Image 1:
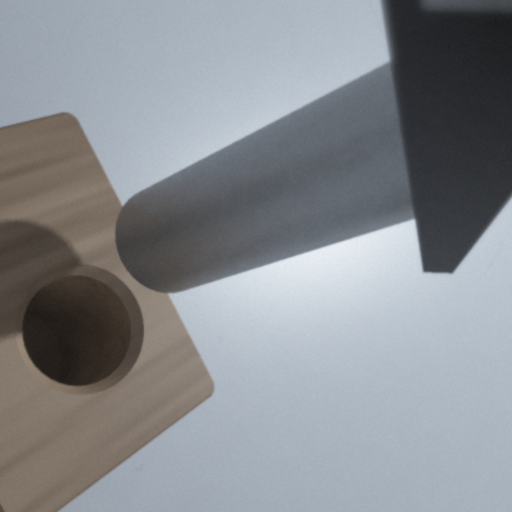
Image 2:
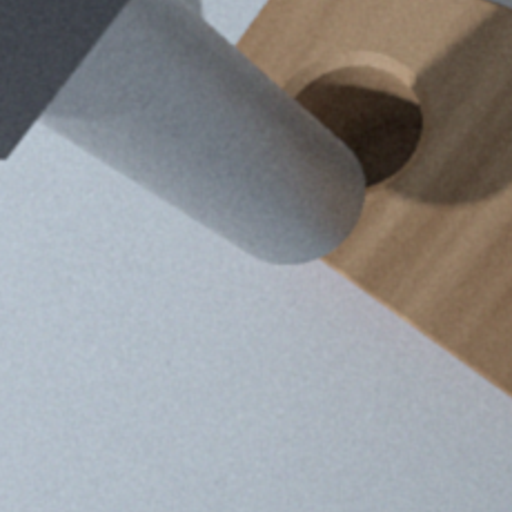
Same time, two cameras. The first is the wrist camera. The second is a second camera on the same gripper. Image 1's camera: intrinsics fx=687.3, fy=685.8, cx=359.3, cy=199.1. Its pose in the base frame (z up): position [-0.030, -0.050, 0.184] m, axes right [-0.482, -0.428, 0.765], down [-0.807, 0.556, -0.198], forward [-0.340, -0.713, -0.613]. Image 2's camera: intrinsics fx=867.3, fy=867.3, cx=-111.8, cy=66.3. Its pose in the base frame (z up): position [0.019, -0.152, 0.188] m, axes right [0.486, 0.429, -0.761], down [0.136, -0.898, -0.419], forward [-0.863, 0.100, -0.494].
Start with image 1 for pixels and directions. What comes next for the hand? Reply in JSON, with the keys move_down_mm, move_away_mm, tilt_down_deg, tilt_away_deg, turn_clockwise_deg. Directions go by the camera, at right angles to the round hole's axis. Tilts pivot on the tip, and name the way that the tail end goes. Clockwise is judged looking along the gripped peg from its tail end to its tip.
{"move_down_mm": 9.0, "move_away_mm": -15.5, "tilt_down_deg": -3, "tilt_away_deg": 2, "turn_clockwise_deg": 0}
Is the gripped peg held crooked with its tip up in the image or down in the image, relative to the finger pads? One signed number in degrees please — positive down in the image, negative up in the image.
-4
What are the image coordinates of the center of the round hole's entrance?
(84, 327)
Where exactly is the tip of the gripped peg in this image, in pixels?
(161, 241)
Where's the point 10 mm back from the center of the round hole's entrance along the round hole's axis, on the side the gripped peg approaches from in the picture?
(107, 317)
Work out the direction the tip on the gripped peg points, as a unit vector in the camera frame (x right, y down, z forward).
[-0.71, 0.26, 0.65]
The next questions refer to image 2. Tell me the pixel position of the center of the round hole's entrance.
(344, 122)
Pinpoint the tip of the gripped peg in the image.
(293, 198)
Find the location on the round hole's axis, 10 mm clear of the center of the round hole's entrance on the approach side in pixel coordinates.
(321, 103)
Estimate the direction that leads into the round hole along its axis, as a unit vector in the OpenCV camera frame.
[0.71, 0.37, 0.60]
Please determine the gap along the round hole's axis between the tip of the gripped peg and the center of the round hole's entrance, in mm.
15 mm
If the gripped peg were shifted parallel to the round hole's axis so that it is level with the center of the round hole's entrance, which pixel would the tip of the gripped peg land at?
(332, 223)
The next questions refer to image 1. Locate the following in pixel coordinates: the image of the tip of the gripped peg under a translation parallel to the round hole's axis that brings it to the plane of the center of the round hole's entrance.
(125, 260)
